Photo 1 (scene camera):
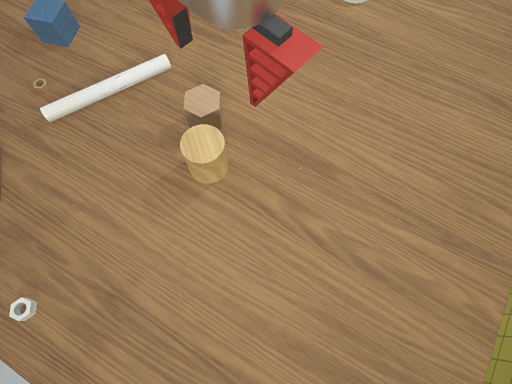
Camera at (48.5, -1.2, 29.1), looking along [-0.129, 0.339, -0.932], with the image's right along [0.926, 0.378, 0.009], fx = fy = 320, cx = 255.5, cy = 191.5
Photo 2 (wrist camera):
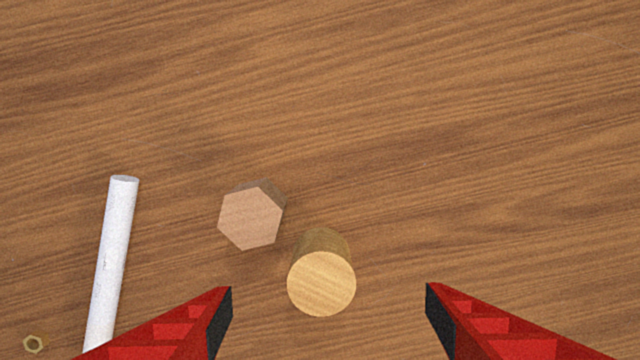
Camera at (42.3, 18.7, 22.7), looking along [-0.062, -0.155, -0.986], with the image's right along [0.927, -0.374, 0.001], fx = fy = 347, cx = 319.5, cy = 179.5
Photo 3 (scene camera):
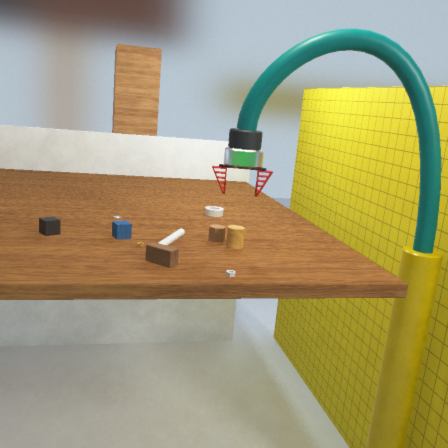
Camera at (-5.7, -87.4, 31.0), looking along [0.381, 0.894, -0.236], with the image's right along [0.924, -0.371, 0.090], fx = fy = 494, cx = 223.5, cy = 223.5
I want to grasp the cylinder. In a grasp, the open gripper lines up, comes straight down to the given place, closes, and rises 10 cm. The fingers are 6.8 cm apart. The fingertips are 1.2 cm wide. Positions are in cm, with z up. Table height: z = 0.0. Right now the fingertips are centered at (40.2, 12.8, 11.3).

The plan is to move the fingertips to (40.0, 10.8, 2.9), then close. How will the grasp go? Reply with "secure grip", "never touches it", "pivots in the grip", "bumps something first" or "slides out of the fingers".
secure grip

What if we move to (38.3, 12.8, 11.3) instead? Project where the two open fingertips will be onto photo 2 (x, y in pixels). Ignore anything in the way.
(182, 320) and (373, 316)

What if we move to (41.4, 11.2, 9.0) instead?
(287, 297) and (447, 294)
